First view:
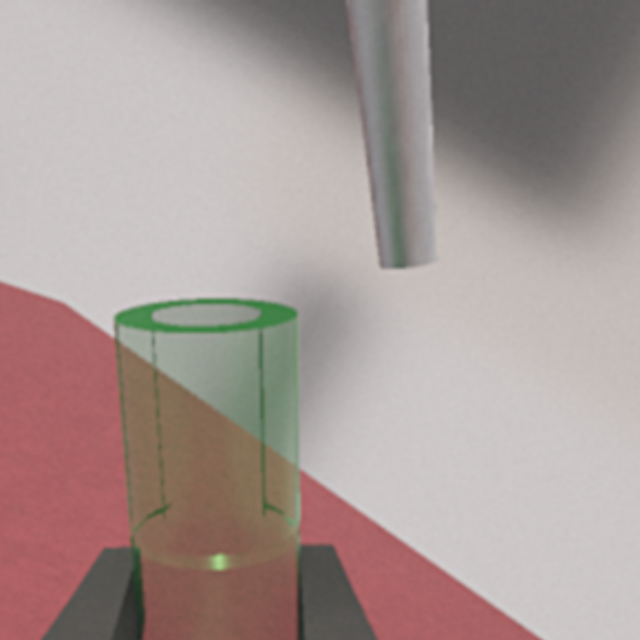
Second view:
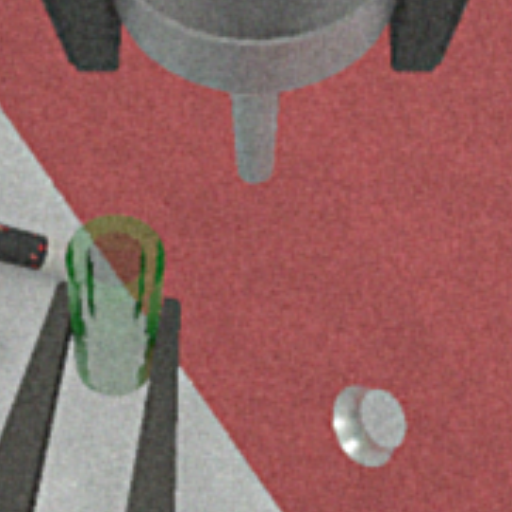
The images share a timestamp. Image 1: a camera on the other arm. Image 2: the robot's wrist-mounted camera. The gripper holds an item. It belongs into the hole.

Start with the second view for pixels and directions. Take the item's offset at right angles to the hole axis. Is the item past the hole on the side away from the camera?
Yes
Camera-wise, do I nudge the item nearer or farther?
nearer
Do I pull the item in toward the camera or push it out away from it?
Pull it in toward the camera, 21 mm.
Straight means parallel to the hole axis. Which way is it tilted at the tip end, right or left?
right
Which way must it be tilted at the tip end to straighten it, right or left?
left
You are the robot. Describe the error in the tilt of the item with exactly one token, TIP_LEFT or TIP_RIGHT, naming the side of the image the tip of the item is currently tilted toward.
TIP_RIGHT
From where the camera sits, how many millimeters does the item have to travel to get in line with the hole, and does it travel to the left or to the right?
22 mm, to the left
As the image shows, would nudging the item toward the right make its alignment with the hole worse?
Yes
